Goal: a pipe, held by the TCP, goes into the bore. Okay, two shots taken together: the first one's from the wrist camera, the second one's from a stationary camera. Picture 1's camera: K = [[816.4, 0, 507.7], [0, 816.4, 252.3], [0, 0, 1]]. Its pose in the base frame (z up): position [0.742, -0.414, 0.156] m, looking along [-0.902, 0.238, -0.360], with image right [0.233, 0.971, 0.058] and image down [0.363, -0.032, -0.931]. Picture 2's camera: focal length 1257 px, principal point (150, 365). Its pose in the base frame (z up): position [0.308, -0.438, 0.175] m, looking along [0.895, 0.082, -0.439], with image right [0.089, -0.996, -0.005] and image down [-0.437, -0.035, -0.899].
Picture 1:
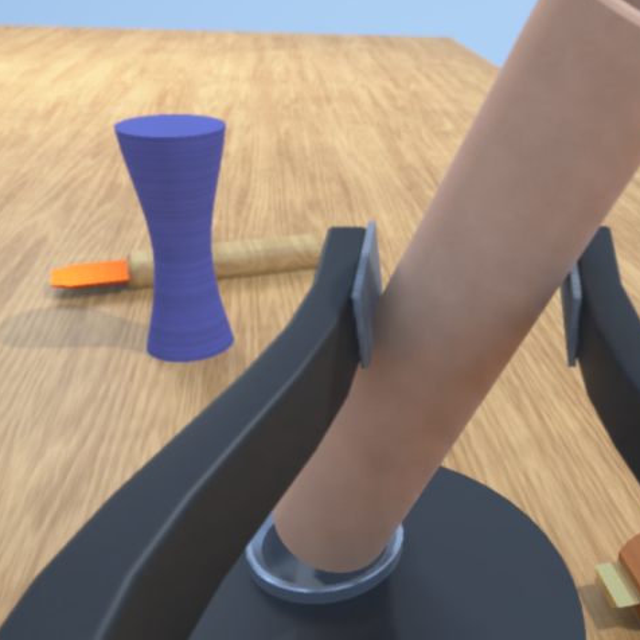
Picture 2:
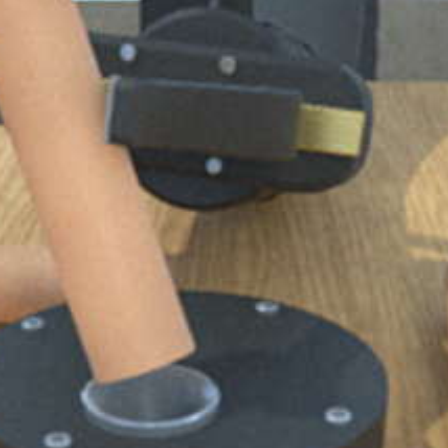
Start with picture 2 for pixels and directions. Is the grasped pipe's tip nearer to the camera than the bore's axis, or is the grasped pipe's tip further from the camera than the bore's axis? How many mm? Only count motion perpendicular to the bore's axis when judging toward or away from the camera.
further, 2.8 mm

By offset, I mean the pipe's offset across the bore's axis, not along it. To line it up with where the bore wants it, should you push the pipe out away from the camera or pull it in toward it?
Pull in

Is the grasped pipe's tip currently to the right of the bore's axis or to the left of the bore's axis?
left

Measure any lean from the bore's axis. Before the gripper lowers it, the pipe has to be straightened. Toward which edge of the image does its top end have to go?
Right

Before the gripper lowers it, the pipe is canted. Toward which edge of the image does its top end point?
Left

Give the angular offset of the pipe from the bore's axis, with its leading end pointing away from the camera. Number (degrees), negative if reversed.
-19

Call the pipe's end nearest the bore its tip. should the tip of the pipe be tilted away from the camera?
yes
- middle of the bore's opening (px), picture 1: (325, 533)
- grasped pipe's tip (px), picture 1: (332, 517)
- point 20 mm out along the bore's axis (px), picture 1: (323, 458)
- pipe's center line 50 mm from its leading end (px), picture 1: (425, 361)
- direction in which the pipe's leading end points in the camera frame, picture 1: [-0.46, 0.75, 0.48]
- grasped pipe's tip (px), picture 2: (145, 365)
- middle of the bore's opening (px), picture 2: (150, 392)
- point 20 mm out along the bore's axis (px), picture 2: (150, 320)
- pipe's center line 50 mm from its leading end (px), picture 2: (79, 176)
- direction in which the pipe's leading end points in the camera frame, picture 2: [0.33, 0.94, 0.12]
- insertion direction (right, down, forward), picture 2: [0.00, 0.90, 0.44]
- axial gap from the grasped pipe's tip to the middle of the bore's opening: 6.4 mm
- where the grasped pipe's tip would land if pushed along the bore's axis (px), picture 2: (146, 387)
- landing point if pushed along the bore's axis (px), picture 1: (332, 540)
